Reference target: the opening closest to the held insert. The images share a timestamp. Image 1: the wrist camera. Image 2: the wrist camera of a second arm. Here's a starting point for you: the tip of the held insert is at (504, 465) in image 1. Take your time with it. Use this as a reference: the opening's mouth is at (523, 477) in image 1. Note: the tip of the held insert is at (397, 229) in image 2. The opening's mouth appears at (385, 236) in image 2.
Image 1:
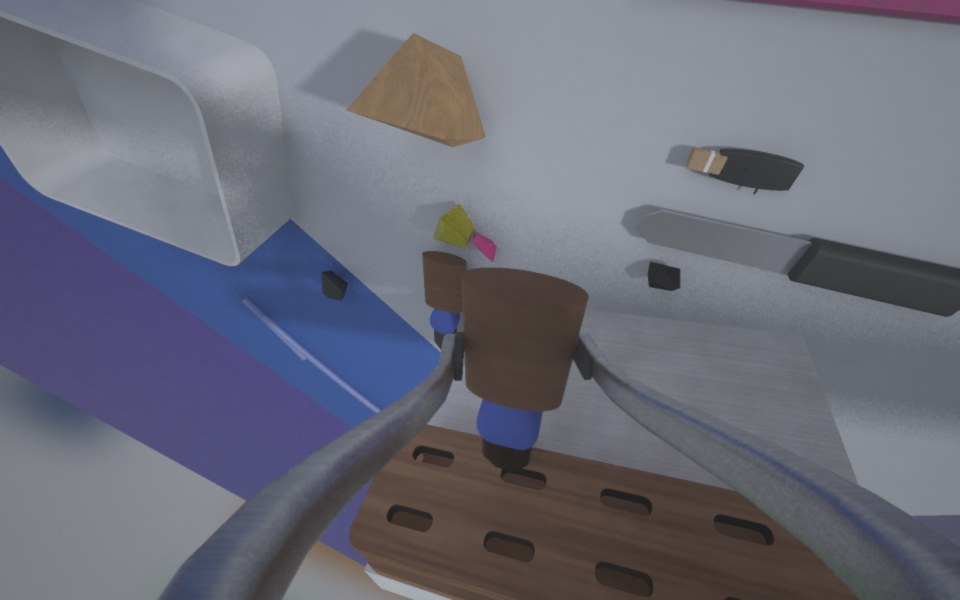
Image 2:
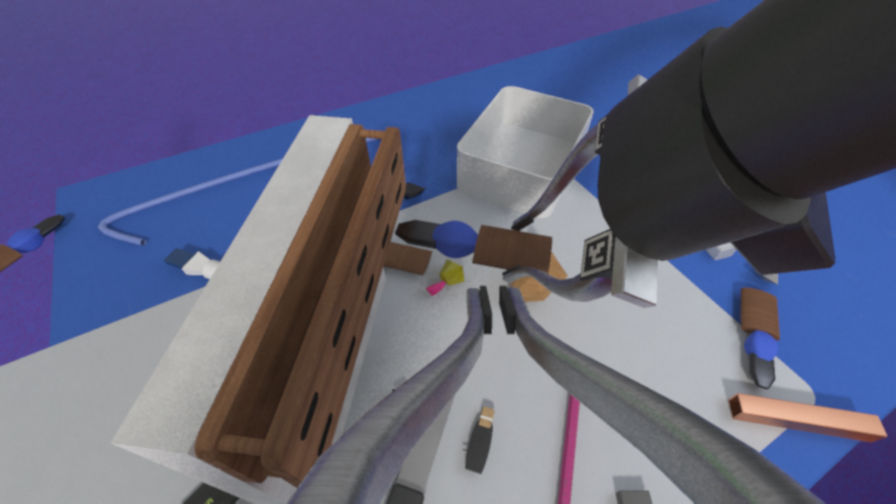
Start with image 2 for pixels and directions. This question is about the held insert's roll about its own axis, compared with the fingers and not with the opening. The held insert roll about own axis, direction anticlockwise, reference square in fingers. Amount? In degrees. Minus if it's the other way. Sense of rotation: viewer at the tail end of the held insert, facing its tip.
-16
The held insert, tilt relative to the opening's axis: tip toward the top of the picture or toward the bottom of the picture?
up
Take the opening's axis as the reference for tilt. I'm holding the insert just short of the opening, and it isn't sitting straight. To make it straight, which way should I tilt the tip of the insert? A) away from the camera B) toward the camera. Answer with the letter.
B
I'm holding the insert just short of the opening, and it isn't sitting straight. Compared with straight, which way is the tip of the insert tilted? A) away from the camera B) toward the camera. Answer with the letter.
A
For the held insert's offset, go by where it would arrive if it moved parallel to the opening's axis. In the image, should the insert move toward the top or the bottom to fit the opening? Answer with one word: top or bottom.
bottom
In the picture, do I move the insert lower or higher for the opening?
Move it lower in the picture.
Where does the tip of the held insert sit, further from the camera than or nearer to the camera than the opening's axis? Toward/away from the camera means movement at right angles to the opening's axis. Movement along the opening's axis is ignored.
further
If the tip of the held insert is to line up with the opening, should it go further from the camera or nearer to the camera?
nearer
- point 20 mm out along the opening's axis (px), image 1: (521, 451)
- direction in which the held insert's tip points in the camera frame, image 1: [0.00, 0.72, 0.69]
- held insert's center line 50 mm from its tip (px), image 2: (479, 243)
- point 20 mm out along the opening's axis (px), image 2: (419, 239)
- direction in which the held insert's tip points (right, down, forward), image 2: [-0.98, -0.18, 0.13]
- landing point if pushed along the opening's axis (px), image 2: (388, 228)
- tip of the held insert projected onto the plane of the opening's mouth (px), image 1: (505, 472)
